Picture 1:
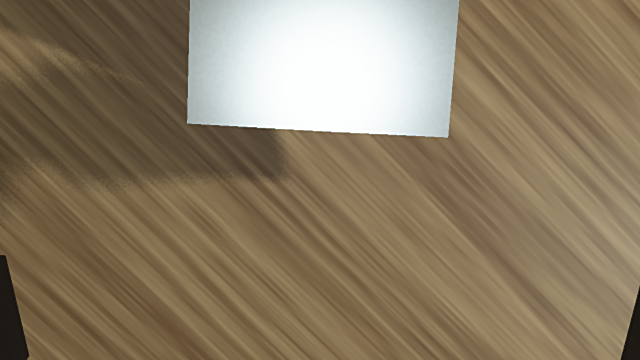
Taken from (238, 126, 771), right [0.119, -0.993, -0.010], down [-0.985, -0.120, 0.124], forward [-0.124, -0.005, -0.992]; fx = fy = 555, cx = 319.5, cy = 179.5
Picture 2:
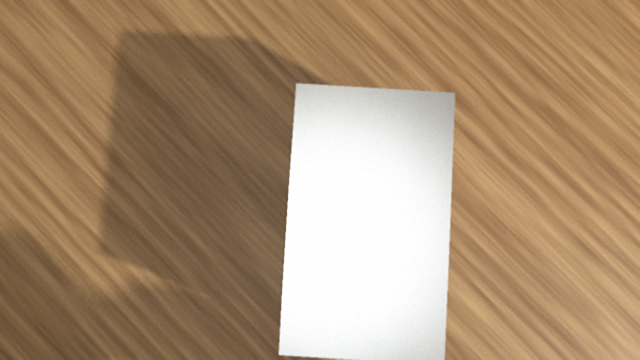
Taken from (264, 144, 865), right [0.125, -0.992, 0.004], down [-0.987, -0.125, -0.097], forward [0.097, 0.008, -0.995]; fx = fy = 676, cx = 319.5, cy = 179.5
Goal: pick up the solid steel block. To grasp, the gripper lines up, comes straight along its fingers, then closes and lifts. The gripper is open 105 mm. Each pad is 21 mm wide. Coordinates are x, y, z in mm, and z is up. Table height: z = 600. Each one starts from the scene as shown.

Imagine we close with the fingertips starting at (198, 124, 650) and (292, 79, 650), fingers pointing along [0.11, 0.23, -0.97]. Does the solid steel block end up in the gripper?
No.

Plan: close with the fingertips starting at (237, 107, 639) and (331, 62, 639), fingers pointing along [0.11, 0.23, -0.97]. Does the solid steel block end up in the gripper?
No.
